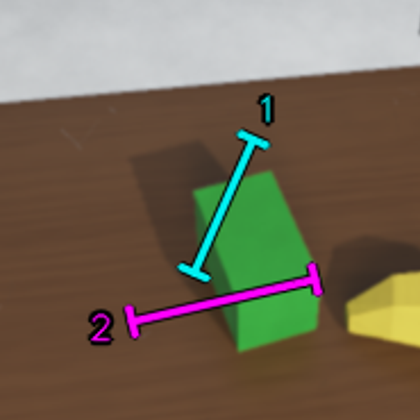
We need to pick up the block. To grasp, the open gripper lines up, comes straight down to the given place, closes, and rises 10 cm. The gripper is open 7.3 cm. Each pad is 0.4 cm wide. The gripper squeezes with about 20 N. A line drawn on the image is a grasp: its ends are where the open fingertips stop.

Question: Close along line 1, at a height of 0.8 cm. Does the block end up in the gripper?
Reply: No
